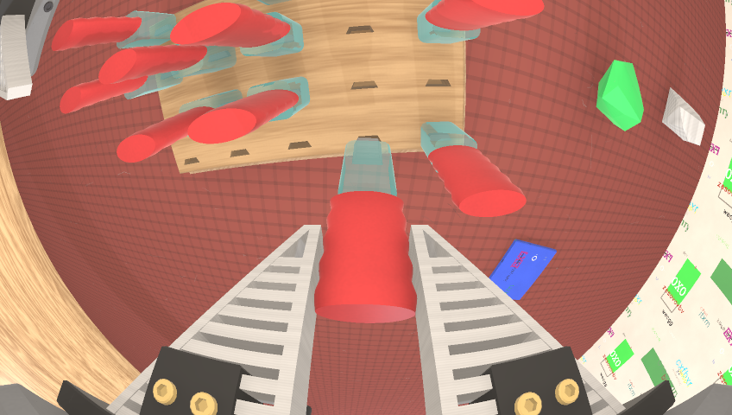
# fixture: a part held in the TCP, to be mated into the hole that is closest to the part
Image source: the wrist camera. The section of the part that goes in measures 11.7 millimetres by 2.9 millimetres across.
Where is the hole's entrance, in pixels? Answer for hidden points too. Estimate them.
(368, 139)
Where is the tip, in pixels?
(367, 140)
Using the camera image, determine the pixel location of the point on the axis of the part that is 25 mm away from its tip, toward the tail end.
(367, 169)
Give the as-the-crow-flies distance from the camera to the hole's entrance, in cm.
12.6 cm
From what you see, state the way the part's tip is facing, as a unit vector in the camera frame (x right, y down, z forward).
[0.01, -0.62, 0.78]
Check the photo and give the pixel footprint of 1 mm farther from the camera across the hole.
2.0
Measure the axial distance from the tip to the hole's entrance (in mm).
9
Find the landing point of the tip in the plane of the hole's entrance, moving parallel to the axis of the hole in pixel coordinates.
(367, 135)
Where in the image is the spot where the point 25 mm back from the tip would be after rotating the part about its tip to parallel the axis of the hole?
(367, 160)
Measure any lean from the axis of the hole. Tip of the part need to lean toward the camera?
No
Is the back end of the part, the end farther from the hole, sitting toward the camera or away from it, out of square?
Away from it
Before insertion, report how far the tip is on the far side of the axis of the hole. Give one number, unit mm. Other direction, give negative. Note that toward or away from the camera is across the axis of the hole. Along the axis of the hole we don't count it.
-2
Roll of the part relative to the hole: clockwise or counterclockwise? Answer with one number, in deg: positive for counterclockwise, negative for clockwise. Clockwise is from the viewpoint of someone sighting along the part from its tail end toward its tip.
-6
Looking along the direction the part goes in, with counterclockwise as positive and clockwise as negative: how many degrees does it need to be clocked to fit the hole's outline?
6°
